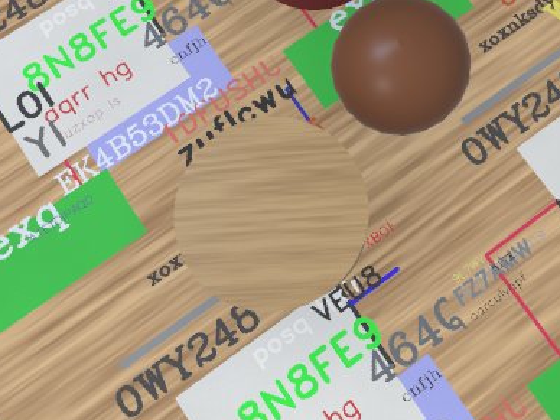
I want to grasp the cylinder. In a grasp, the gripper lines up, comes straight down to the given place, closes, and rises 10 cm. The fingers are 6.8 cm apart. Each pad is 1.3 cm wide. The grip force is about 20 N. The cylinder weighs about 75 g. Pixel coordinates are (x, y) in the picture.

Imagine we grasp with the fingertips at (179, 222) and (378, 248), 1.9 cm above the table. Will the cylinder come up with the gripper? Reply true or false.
true
